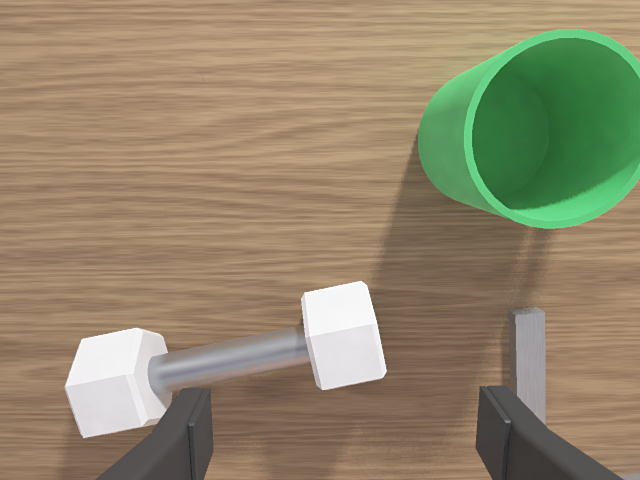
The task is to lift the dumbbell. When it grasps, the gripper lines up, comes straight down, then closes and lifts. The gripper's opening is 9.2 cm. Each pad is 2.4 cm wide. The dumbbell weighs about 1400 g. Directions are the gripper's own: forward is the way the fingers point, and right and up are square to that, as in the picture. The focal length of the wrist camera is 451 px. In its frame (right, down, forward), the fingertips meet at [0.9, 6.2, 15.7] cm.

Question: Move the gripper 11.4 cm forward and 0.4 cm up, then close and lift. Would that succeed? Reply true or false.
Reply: false

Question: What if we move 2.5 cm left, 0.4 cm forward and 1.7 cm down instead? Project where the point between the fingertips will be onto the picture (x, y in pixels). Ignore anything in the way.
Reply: [276, 455]
